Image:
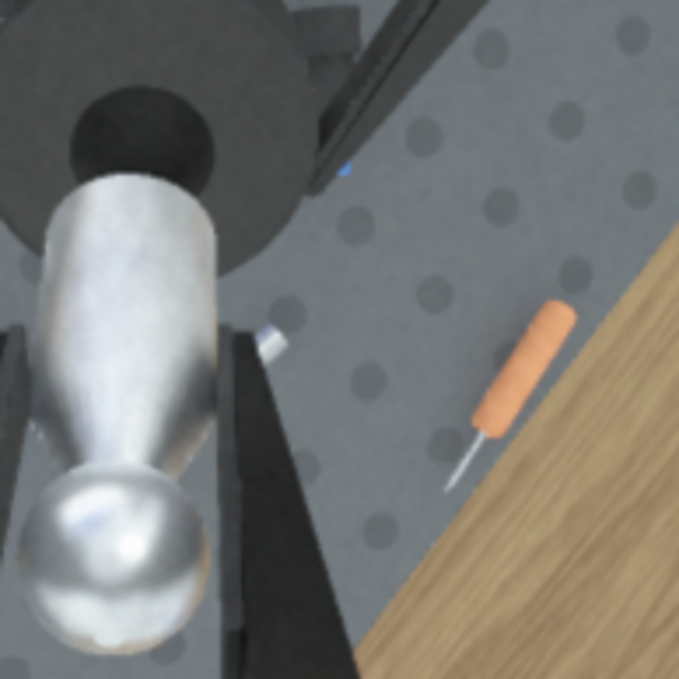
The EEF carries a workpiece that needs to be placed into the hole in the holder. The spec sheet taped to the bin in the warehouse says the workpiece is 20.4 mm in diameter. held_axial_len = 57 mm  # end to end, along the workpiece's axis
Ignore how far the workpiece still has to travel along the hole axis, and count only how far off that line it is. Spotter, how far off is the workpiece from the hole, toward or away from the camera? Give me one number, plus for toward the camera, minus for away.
+1.9 mm

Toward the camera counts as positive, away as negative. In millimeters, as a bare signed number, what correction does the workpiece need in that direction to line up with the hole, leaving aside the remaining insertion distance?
-1.9

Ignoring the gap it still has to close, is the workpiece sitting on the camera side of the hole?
Yes

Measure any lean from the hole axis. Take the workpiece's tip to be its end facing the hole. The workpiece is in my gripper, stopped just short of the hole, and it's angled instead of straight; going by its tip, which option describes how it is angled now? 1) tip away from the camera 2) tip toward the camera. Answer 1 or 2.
2

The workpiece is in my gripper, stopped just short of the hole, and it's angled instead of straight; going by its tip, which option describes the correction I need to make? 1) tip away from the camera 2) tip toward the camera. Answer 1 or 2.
1
